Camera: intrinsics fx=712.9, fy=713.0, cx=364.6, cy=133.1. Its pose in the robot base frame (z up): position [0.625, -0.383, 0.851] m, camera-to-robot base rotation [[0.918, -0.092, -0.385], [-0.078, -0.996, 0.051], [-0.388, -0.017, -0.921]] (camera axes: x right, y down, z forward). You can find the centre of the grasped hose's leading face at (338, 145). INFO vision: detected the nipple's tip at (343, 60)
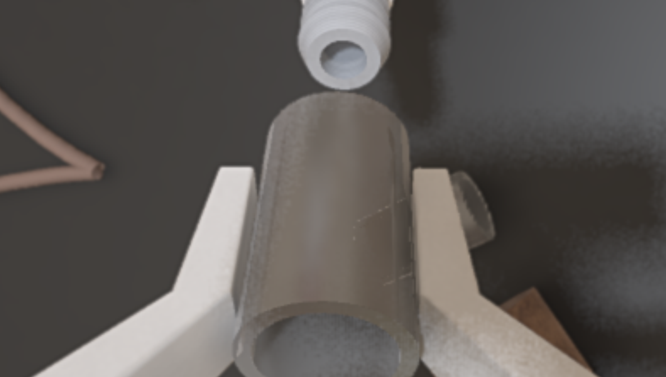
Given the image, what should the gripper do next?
It's lined up and straight, so push it straight on.

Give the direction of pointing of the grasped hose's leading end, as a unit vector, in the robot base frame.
[-0.22, 0.69, -0.69]

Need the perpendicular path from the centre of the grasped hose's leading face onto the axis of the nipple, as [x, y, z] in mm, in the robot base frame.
[0.0, 0.0, 0.0]
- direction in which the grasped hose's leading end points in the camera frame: [0.01, -0.66, 0.75]
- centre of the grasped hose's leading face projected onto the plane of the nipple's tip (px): (343, 60)
